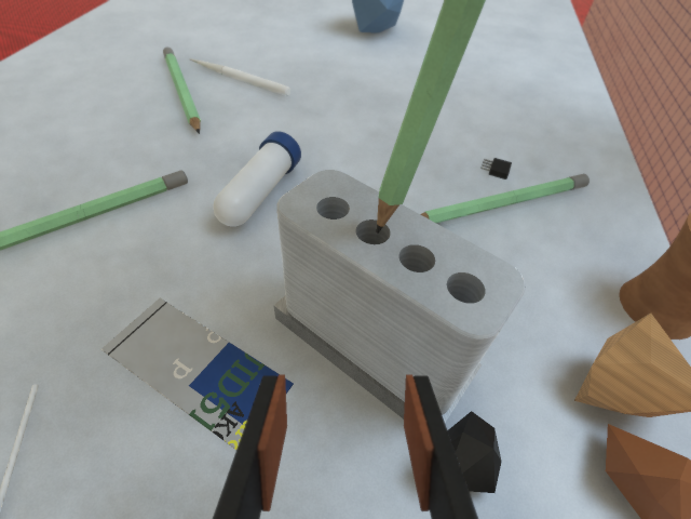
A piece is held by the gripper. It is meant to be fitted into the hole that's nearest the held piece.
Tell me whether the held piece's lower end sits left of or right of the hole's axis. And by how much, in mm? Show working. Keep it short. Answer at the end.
Lower end at (377, 232), hole at (373, 231)
Gap along the axis ≈ 0.2 mm
Pushed straight in, it lands at (377, 232)
Its miss has a component of 4.6 px right
Scale that way ≈ 3.0 px/mm
Offset = 4.6 / 3.0 = 1.5 mm
Answer: Right, 1.5 mm

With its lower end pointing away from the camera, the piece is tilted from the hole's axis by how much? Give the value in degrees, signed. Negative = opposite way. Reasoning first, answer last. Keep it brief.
If it were straight, the piece would be seen about 45° from end-on
It's seen about 48° from end-on
Its tail end leans 48 - 45 = 3° farther from the camera, so its lower end points closer to the camera
Answer: -3

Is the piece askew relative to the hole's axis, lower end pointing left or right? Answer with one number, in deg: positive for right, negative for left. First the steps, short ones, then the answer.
Lower end at (377, 232)
50 mm back along its center line: (431, 88)
If it were straight, that would be at (400, 86)
The difference has a component of 30.6 px right
At about 4.14 px/mm, that's 30.6 / 4.14 = 7.4 mm
Its tail end leans asin(7.4 / 50) = 9° that way, so its lower end points left
Answer: -9

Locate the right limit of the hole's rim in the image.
(390, 234)

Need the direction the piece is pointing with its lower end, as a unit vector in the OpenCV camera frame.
[-0.20, 0.65, 0.73]

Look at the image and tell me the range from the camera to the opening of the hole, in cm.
13.8 cm
